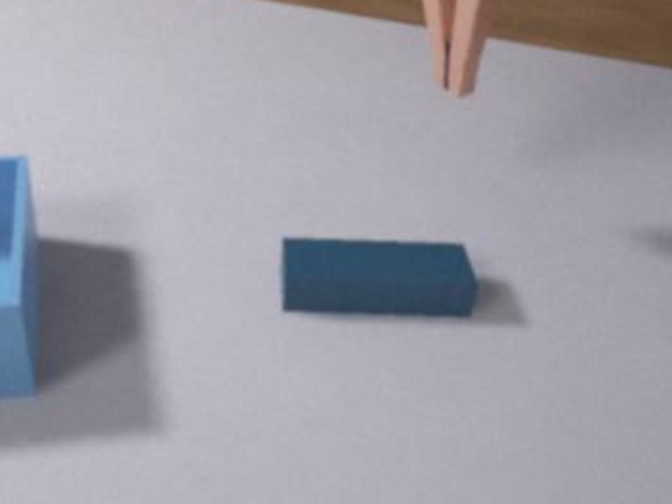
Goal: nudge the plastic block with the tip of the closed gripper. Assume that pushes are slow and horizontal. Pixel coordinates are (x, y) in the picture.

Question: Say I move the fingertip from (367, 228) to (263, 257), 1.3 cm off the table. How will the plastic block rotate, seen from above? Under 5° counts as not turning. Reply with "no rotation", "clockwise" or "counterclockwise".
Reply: counterclockwise
